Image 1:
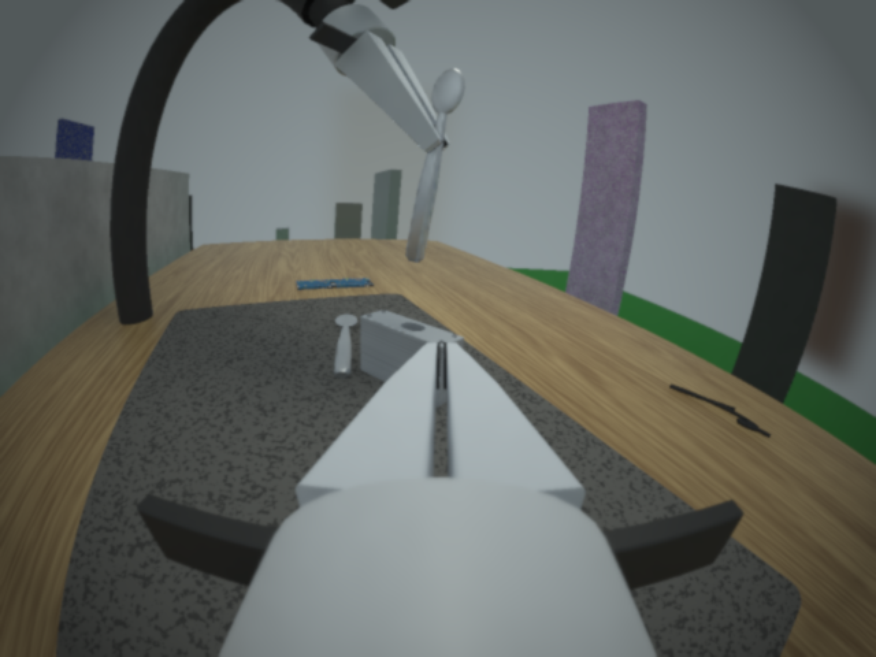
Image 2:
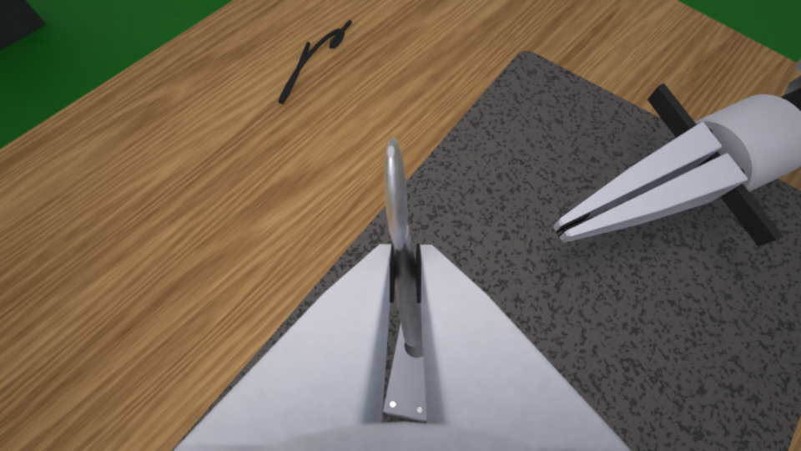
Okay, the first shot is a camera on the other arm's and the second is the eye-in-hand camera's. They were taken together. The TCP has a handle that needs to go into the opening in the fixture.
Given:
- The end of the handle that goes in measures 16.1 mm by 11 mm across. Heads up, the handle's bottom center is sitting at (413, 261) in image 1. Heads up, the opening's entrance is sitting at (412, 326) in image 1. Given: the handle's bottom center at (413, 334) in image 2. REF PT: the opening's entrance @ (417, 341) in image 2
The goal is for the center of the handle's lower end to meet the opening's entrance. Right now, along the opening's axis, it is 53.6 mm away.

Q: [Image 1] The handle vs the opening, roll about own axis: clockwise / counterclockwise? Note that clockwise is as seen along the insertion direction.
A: counterclockwise

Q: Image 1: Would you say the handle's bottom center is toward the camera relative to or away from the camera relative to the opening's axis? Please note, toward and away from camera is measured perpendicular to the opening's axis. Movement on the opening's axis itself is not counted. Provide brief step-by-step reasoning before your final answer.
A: Bottom at (413, 261), opening at (412, 326)
Gap along the axis ≈ 53.6 mm
Pushed straight in, it lands at (409, 324)
Its miss has a component of 2.4 px away from the camera
Scale that way ≈ 0.42 px/mm
Offset = 2.4 / 0.42 = 5.7 mm
Answer: away

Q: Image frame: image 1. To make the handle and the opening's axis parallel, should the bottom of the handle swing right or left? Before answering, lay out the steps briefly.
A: Bottom at (413, 261)
50 mm back along its center line: (425, 199)
If it were straight, that would be at (418, 199)
The difference has a component of 6.8 px right
At about 1.29 px/mm, that's 6.8 / 1.29 = 5.3 mm
Its back end leans asin(5.3 / 50) = 6° that way, so its bottom points left
Answer: right

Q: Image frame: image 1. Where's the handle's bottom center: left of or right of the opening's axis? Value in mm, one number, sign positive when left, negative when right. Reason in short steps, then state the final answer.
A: Bottom at (413, 261), opening at (412, 326)
Gap along the axis ≈ 53.6 mm
Pushed straight in, it lands at (409, 324)
Its miss has a component of 3.7 px left
Scale that way ≈ 1.19 px/mm
Offset = 3.7 / 1.19 = 3.1 mm
Answer: 3.1
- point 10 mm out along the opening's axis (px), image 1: (413, 315)
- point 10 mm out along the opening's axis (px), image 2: (417, 338)
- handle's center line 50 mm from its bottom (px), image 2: (410, 304)
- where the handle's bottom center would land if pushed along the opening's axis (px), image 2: (412, 349)
